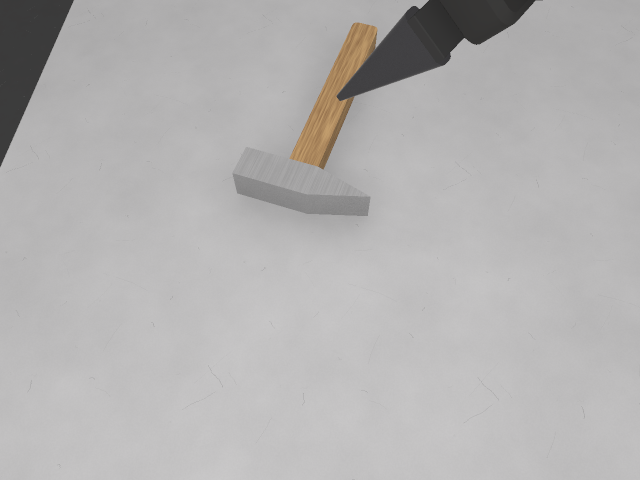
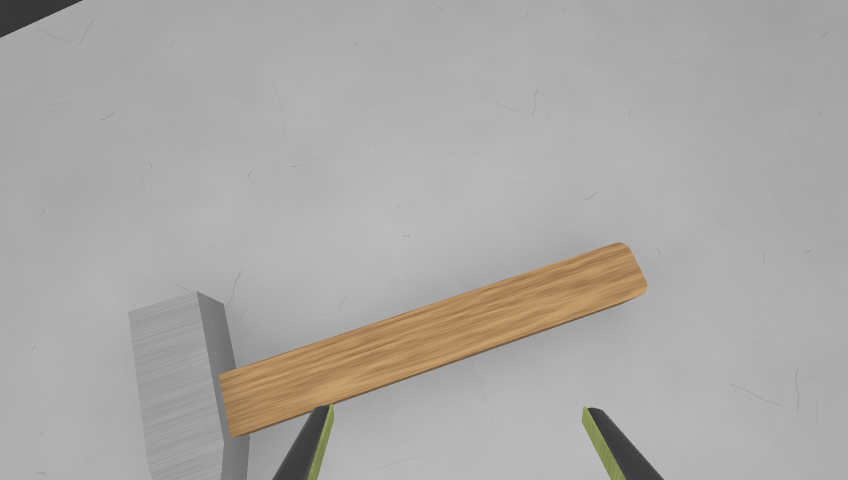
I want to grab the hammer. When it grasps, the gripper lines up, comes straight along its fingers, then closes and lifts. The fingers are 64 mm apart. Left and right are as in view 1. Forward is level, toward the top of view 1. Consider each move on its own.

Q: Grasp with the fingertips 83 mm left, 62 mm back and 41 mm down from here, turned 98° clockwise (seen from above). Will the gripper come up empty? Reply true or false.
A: true

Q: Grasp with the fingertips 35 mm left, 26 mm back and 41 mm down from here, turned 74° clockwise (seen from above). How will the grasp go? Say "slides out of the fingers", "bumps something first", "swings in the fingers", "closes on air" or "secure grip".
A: secure grip

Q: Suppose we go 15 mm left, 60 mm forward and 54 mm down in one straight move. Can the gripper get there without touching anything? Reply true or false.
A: false

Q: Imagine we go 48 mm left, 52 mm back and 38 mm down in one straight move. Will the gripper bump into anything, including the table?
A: Yes
